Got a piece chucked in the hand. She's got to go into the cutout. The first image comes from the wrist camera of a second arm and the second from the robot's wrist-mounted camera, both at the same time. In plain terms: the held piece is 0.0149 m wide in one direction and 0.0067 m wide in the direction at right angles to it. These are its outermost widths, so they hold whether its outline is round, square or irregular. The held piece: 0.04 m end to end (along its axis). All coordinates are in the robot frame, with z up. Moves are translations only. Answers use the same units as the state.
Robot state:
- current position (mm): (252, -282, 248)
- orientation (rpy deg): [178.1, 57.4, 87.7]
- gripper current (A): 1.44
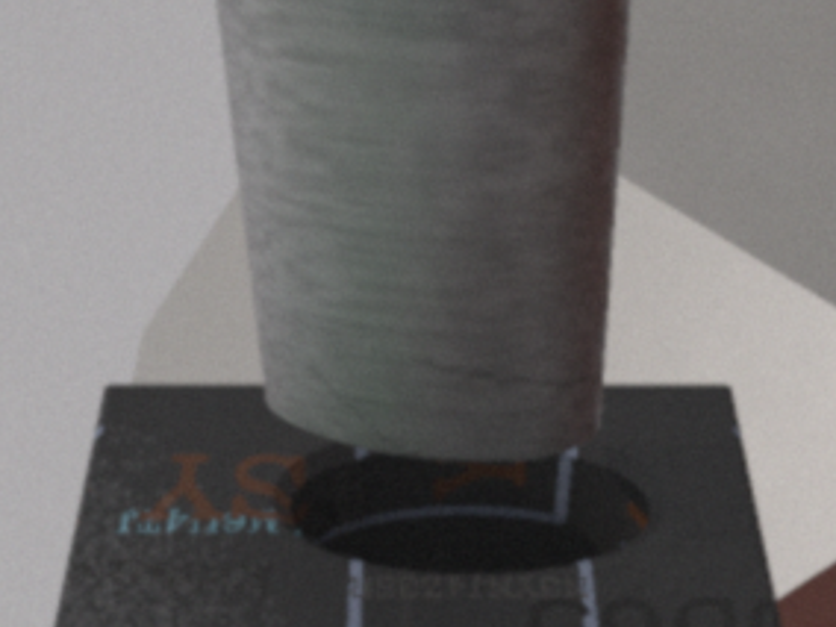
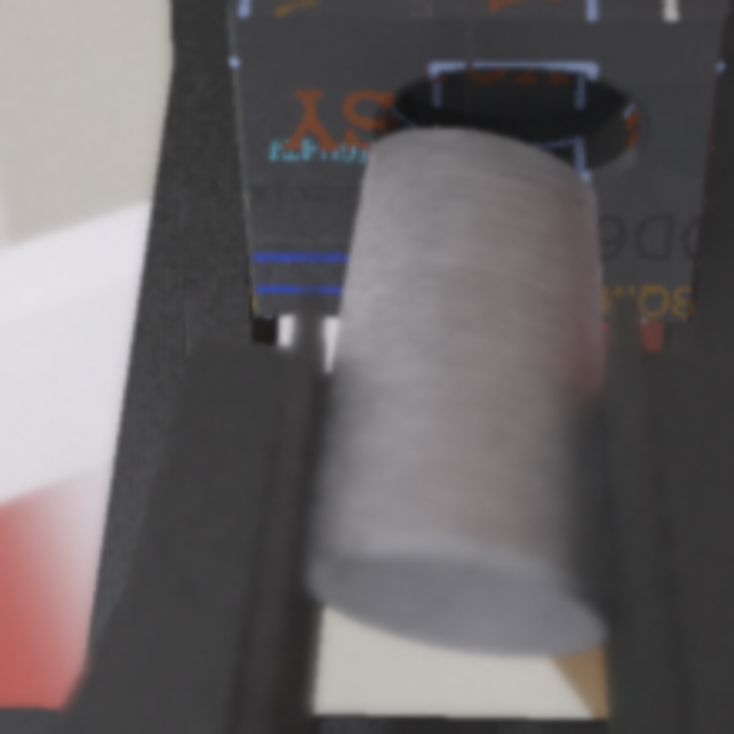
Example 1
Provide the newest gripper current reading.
1.44 A
